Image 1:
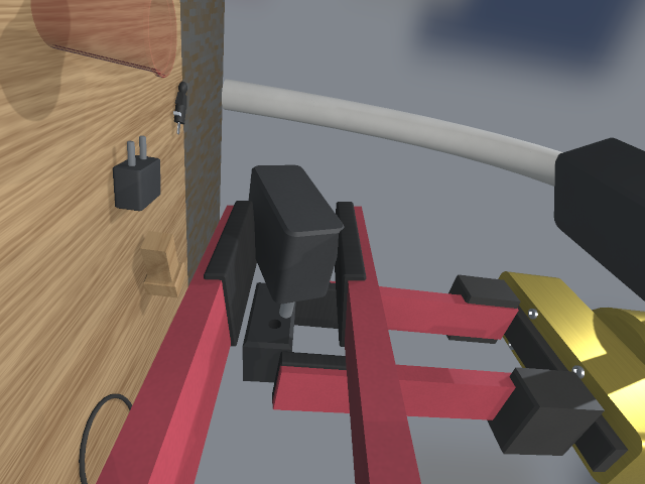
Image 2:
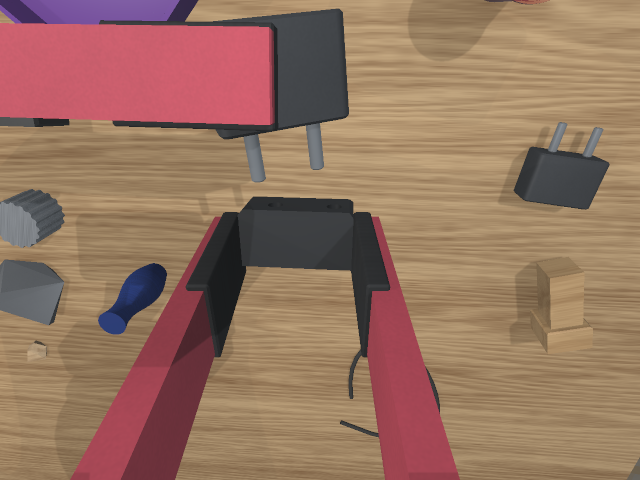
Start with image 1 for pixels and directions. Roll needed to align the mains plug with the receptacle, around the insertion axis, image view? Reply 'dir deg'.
cw 24

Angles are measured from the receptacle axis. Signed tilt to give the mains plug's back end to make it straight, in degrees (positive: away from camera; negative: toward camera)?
+6°

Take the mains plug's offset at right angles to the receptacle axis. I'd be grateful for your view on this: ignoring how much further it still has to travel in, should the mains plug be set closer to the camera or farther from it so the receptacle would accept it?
farther

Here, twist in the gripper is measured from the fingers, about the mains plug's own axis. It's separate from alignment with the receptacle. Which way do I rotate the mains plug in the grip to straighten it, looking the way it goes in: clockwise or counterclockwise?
clockwise

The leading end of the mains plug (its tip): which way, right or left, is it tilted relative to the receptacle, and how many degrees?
Left, 6°

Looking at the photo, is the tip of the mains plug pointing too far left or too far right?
It's pointing too far left.
